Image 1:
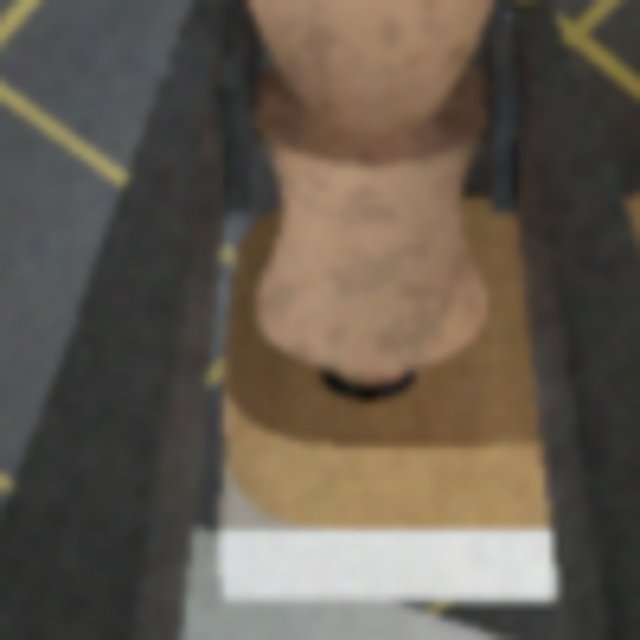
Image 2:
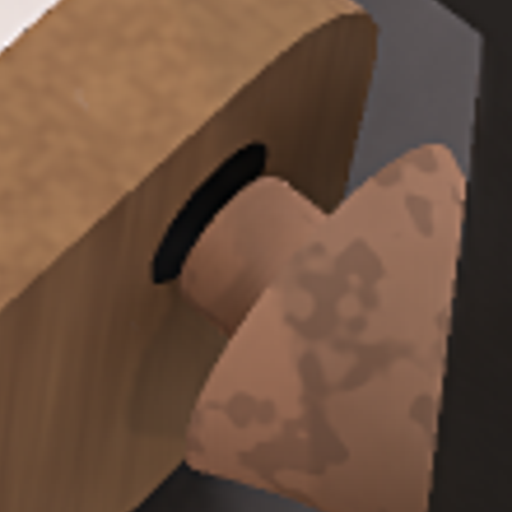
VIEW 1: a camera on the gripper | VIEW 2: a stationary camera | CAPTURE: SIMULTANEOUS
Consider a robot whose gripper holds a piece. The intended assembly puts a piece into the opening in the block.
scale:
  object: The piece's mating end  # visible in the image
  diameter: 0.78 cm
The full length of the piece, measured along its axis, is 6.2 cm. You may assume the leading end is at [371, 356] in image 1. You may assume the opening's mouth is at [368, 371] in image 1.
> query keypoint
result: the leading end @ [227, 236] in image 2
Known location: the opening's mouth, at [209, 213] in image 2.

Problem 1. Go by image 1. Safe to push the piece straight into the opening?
Yes. It's lined up and straight, so slide it straight in.
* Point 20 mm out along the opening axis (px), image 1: [367, 183]
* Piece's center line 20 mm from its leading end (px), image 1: [371, 168]
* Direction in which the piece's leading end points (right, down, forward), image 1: [0.00, 0.87, 0.48]
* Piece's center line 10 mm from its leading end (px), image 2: [378, 355]
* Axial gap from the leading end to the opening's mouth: 1 mm
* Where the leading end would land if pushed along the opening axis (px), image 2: [205, 218]
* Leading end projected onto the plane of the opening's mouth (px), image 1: [371, 370]
